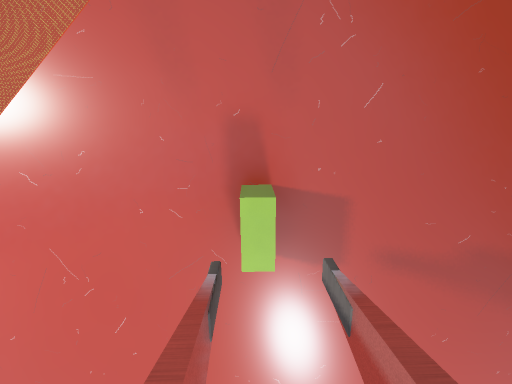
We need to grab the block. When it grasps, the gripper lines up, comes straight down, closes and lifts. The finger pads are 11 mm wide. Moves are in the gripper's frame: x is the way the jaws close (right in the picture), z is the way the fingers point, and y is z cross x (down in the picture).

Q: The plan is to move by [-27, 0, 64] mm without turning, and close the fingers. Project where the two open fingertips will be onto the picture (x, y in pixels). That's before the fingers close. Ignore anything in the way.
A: [196, 226] and [264, 224]

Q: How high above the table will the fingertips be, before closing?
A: 4 mm

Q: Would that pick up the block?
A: No
